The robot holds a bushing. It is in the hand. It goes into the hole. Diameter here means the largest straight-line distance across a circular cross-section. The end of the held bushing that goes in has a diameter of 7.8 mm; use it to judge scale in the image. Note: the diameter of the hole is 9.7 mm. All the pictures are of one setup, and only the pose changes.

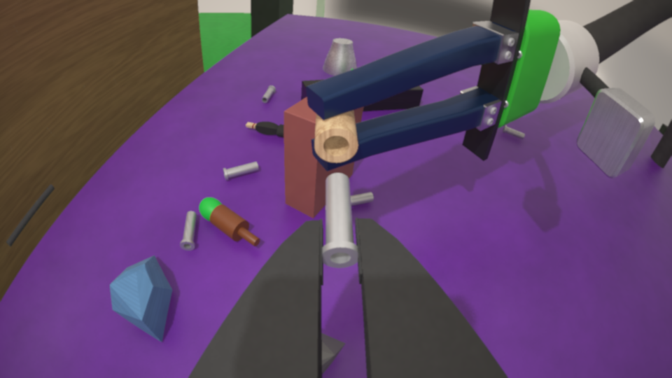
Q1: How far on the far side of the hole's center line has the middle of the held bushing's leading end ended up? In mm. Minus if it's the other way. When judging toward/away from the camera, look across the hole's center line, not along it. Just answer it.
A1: 0.0
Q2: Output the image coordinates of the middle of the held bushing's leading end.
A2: [337, 181]

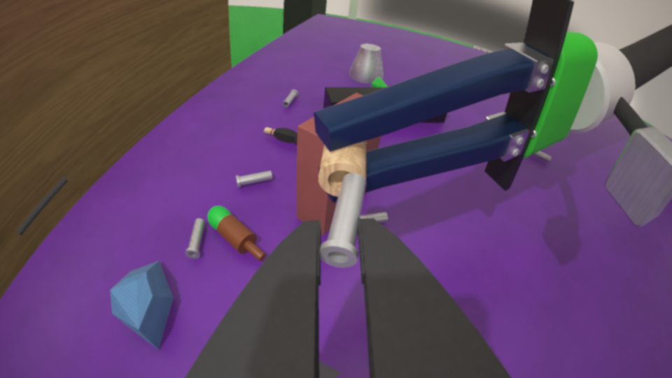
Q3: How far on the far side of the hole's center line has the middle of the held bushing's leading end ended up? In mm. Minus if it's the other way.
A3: -3.1
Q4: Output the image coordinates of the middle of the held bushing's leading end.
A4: [354, 181]

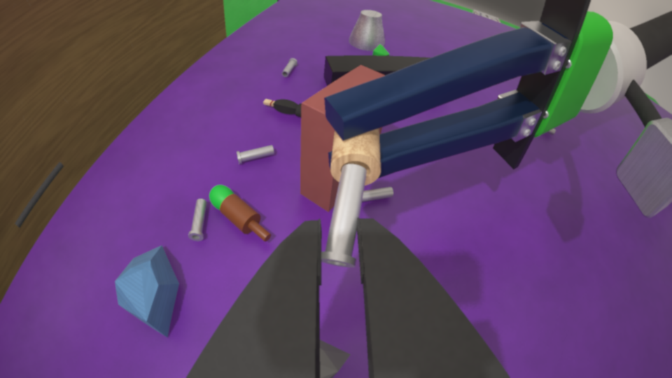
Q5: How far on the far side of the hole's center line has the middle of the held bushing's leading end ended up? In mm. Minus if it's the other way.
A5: -3.4
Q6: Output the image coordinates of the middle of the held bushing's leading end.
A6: [354, 170]
